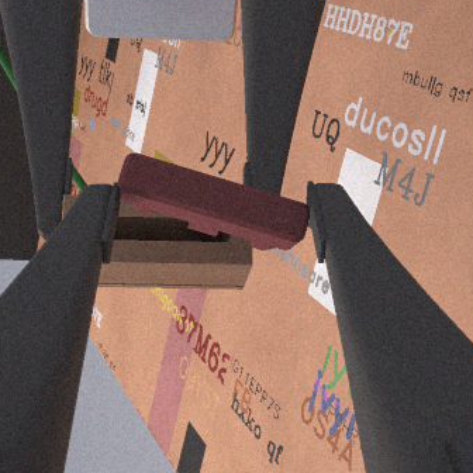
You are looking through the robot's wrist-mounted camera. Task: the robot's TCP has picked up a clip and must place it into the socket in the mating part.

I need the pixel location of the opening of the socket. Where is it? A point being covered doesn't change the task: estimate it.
(157, 229)
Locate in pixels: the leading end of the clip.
(204, 221)
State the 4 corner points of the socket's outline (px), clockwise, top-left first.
(84, 215), (229, 219), (230, 242), (83, 239)
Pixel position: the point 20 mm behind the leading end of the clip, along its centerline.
(210, 207)
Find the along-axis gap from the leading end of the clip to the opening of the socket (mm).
7.1
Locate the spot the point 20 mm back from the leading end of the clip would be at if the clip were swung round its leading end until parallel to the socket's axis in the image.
(210, 189)
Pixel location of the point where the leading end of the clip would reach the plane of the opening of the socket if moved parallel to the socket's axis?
(202, 232)
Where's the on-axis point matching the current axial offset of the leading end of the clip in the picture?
(157, 218)
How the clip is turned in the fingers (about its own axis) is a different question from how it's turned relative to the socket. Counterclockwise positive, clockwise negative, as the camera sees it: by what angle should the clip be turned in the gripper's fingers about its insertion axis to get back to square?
16°
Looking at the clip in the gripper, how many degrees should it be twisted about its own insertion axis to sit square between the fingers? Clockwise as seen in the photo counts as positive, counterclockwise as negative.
-16°
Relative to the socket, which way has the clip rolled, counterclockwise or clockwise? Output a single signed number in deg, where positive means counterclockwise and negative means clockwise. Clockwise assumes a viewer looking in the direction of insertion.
-15
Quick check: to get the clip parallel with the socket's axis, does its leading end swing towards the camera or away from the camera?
Towards
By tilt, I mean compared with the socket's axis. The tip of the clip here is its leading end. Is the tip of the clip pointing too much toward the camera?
No
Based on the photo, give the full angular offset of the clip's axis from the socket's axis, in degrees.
11
